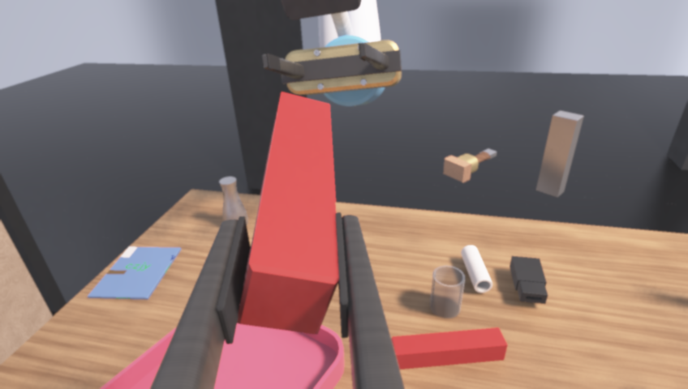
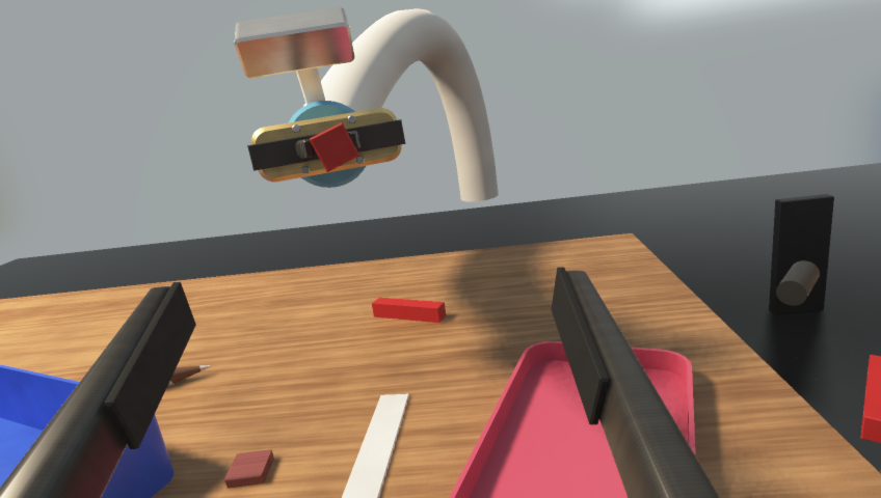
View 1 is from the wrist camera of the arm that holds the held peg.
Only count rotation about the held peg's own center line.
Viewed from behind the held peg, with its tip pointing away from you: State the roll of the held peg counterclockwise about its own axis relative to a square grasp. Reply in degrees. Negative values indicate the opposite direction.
-17

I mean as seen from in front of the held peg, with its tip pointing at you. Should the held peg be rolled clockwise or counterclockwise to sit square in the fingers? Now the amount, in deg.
clockwise, 17 degrees

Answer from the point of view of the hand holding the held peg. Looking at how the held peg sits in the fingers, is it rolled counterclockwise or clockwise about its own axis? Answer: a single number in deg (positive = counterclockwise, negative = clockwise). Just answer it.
-17
